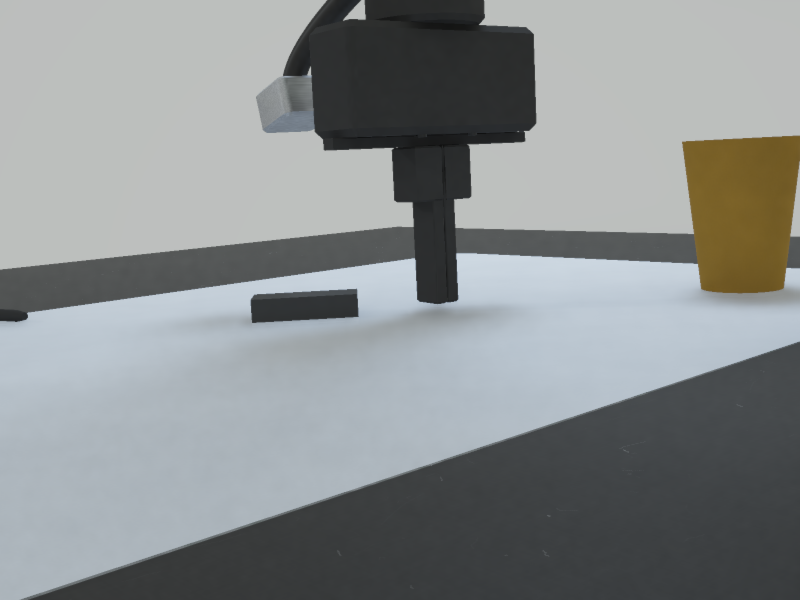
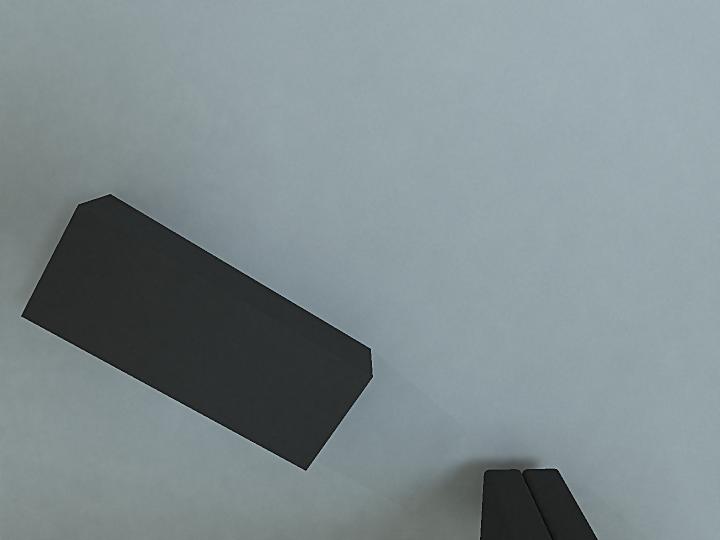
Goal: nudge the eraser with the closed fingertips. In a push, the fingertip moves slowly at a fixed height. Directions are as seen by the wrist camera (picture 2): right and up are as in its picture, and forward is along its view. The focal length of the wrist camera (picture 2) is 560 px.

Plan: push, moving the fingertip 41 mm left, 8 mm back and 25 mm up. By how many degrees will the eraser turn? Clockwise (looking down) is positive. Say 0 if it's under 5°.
0

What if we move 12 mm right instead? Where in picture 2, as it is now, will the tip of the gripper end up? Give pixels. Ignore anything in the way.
(574, 504)
